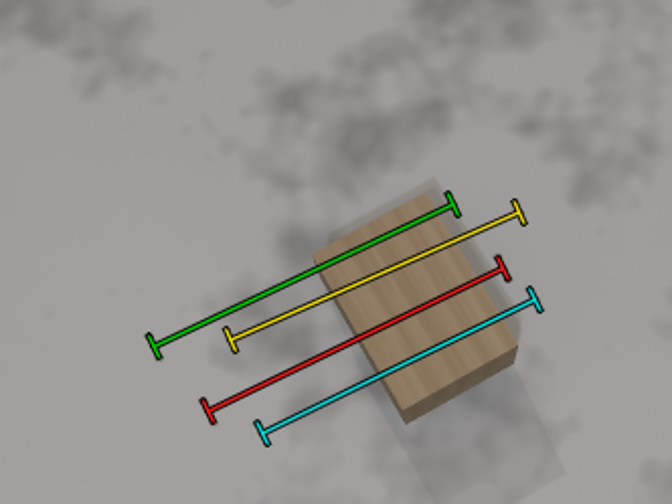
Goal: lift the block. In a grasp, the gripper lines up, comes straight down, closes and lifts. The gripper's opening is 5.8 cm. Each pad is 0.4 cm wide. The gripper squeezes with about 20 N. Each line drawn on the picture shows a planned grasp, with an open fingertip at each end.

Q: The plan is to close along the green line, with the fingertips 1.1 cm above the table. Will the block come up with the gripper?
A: No.
